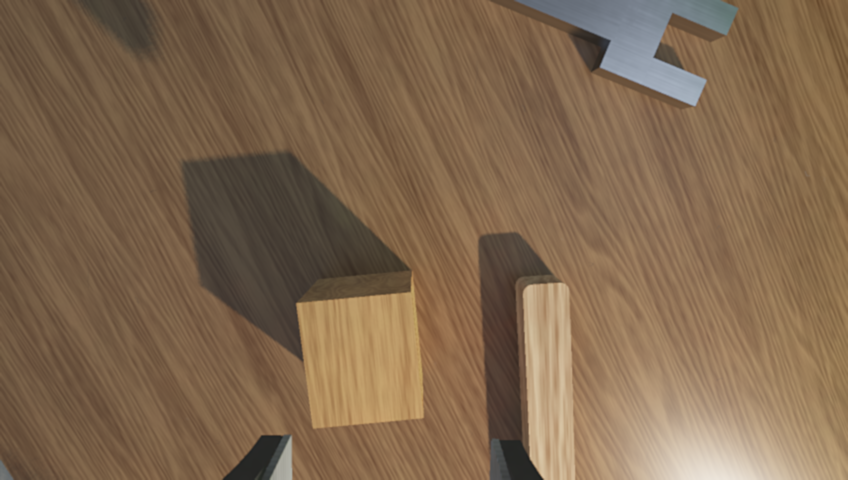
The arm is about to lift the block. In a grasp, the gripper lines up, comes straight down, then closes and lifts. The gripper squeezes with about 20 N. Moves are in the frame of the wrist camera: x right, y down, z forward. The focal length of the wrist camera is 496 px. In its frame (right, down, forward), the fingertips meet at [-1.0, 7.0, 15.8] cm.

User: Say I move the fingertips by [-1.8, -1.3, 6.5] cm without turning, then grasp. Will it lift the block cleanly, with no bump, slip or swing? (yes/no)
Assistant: yes

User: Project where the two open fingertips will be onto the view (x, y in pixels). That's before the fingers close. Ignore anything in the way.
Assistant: [290, 363] and [430, 367]
